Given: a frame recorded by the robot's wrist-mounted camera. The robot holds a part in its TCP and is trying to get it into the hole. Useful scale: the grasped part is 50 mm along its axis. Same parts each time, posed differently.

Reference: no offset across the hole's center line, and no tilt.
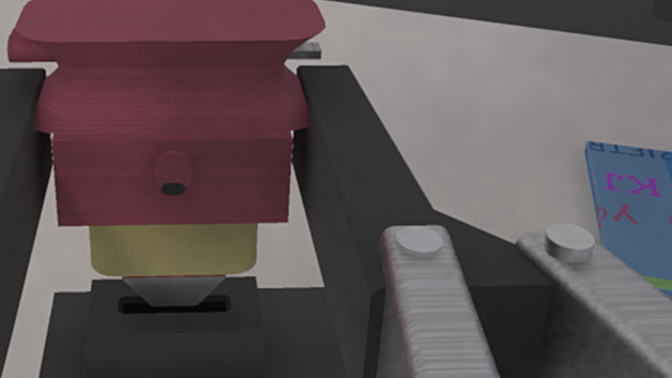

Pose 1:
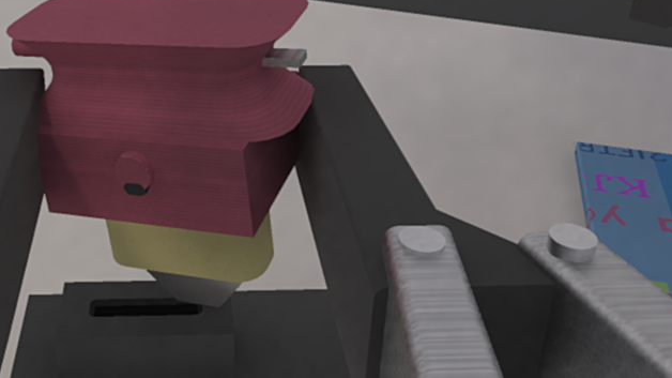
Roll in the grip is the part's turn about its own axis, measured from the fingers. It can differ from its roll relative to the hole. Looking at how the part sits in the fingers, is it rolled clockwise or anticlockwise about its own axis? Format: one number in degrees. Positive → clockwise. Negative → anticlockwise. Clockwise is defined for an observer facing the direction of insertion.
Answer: 24
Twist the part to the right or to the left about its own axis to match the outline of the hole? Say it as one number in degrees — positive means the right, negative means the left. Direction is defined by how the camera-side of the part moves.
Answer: 24
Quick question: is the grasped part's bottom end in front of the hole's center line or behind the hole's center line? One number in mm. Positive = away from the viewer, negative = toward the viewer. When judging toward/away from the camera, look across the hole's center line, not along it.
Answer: 0.3
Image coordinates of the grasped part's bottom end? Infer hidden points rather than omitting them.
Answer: (200, 301)
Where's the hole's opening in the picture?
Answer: (146, 307)
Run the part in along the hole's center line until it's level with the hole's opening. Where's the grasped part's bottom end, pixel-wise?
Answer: (200, 304)
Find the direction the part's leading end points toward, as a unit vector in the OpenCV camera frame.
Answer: [0.13, 0.90, 0.42]

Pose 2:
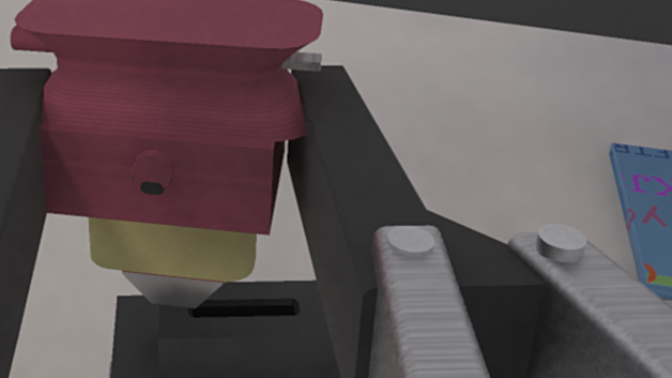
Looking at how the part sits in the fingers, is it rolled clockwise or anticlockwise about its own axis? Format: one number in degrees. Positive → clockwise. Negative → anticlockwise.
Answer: 12
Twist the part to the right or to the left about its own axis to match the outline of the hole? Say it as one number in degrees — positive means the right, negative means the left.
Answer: 12
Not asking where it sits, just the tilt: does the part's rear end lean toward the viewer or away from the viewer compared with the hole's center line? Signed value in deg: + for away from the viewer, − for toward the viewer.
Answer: 0
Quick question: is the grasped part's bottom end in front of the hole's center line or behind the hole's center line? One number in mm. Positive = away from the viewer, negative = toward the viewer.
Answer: -0.7
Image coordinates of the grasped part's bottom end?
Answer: (173, 303)
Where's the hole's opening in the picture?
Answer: (243, 307)
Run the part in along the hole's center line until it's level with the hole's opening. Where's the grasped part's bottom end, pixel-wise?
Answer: (173, 309)
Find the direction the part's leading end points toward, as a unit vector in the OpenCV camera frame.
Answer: [-0.01, 0.91, 0.42]

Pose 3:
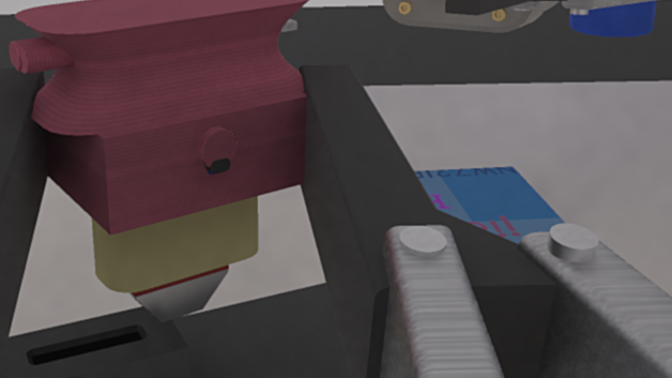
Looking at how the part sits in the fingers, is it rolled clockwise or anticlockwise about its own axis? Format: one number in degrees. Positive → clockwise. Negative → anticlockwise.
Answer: -27
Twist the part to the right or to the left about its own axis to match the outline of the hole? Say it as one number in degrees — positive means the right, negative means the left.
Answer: -9
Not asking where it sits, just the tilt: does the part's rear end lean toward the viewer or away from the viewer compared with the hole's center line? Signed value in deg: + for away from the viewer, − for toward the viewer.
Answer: 0
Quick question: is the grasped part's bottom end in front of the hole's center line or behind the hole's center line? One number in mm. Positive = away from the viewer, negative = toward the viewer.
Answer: 4.1
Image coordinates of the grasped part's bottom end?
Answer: (181, 314)
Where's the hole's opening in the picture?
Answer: (87, 344)
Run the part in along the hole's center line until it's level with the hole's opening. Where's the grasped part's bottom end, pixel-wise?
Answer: (181, 320)
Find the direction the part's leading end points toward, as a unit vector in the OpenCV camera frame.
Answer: [0.03, 0.96, 0.29]

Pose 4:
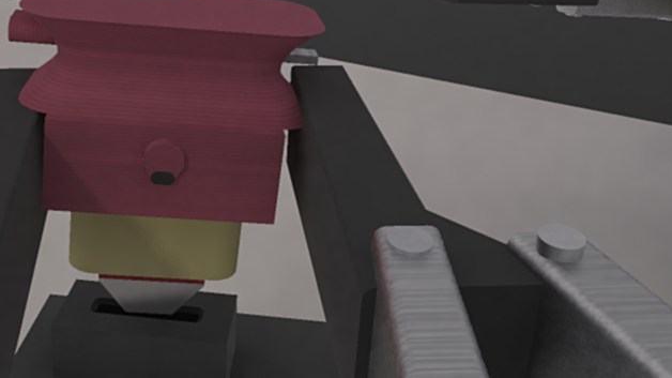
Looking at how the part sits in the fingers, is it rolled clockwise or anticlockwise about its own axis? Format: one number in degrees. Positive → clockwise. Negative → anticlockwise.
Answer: 0
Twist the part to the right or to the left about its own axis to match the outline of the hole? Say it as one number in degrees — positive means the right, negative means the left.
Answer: -11
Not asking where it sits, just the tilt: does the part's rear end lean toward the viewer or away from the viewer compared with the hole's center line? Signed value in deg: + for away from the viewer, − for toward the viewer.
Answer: -1
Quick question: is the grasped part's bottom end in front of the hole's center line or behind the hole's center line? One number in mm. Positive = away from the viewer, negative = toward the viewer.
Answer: -2.2
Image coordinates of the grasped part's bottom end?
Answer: (149, 310)
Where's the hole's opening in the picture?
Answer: (147, 309)
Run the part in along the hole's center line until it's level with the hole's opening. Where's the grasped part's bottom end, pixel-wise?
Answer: (149, 317)
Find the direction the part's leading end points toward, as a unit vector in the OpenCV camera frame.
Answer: [-0.09, 0.94, 0.33]

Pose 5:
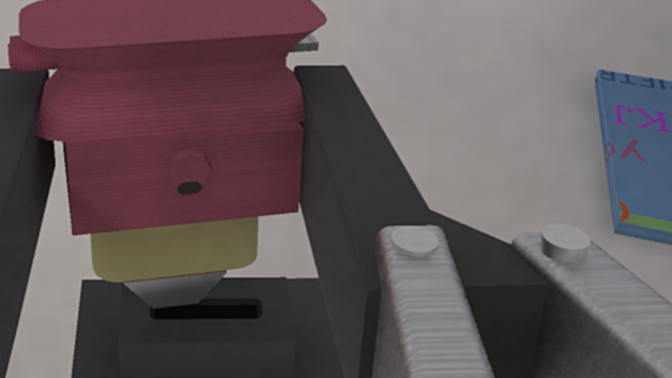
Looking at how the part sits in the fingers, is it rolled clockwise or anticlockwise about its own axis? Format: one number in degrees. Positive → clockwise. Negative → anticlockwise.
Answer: -9
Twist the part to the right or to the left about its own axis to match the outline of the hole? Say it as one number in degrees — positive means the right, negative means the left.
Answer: -9
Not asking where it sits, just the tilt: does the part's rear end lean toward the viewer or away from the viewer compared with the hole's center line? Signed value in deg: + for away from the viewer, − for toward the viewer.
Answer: 8
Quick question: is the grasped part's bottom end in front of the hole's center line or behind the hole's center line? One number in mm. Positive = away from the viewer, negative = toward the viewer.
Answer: 0.3
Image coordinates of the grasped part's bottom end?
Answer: (175, 303)
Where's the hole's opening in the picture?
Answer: (206, 308)
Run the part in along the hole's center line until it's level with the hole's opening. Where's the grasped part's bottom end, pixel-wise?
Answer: (175, 306)
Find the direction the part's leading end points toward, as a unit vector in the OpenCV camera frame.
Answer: [-0.01, 0.91, 0.42]

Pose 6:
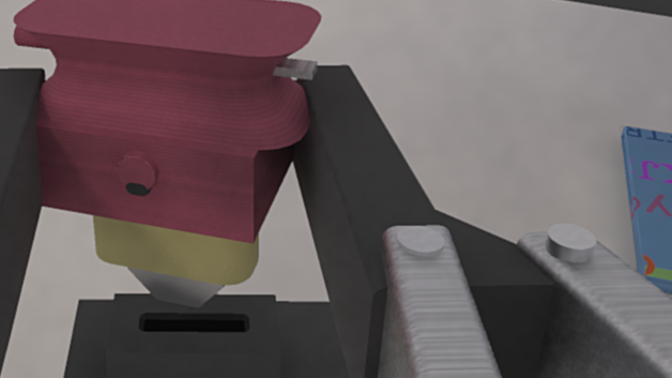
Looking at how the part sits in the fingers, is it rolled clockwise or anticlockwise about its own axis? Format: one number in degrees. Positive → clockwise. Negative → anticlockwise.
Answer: 21
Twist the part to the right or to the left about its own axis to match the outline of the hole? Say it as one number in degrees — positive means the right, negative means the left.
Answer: 18
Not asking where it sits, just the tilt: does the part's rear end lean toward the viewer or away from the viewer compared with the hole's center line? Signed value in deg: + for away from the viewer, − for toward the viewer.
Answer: 2
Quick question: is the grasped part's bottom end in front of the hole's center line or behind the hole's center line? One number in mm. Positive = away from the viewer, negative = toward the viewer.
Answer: 0.1
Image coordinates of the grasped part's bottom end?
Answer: (178, 301)
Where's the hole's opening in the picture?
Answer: (194, 322)
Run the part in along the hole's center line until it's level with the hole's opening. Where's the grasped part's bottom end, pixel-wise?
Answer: (178, 322)
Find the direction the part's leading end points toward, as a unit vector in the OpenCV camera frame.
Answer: [0.02, 0.90, 0.44]

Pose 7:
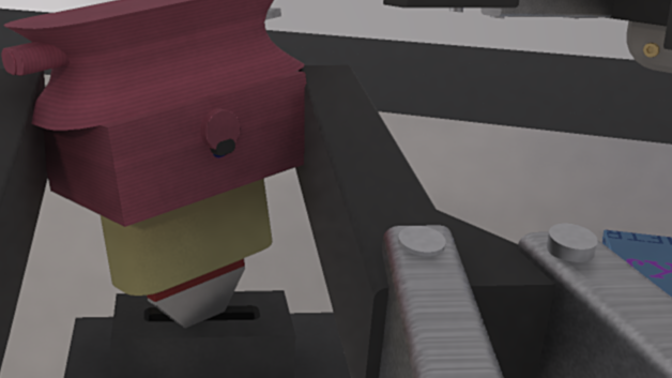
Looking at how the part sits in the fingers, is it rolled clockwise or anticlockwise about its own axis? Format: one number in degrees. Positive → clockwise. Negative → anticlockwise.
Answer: -31
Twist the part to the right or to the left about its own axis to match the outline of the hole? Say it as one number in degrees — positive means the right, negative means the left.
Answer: -31
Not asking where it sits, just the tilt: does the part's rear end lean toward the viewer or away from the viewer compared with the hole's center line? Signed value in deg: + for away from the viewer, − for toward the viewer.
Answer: 4
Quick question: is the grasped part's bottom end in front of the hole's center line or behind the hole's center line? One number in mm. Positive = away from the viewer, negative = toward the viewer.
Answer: -2.9
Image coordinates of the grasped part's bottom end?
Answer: (203, 318)
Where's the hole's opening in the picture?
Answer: (201, 313)
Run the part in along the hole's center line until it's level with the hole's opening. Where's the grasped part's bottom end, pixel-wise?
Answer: (203, 323)
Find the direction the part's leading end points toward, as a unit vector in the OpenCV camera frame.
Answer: [0.14, 0.97, 0.20]
